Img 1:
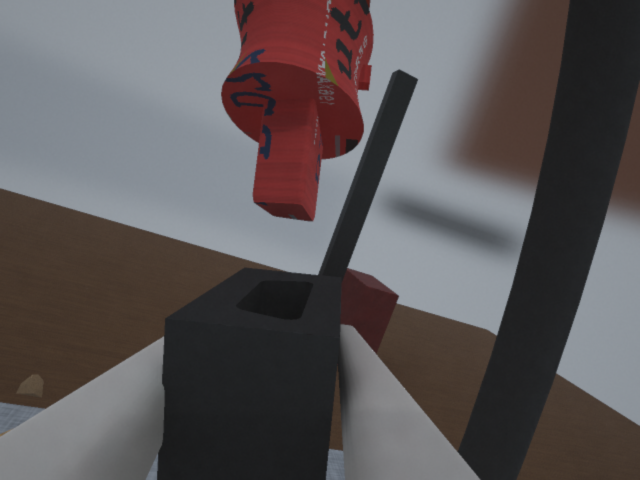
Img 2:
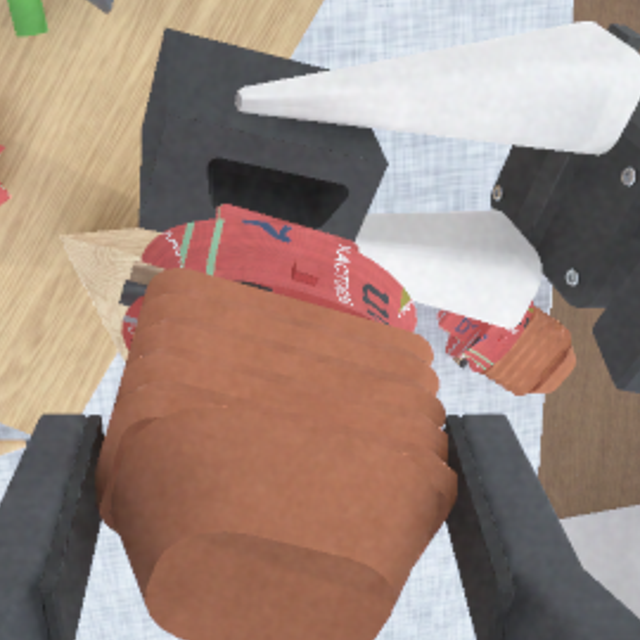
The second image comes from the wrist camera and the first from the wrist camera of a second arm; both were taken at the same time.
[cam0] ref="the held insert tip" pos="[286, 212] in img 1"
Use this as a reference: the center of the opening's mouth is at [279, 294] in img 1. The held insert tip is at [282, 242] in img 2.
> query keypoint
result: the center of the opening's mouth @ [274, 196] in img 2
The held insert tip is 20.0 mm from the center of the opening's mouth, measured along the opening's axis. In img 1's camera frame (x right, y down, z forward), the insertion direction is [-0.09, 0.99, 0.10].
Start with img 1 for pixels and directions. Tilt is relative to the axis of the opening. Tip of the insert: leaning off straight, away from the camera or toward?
Toward
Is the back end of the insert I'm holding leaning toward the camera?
No.
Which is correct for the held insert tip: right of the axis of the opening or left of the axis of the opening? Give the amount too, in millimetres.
0 mm
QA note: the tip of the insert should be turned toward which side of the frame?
Right
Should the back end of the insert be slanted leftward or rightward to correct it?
It should be slanted leftward.
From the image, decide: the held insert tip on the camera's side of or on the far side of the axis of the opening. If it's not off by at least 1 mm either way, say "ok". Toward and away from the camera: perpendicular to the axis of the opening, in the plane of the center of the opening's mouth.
ok
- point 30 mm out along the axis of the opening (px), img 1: [289, 169]
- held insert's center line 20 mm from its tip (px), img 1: [296, 130]
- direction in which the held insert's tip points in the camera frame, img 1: [-0.11, 0.99, -0.06]
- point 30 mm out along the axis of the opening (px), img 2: [290, 269]
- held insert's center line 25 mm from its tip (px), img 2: [280, 307]
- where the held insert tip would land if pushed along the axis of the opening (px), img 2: [272, 195]
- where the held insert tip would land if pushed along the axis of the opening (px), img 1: [279, 294]
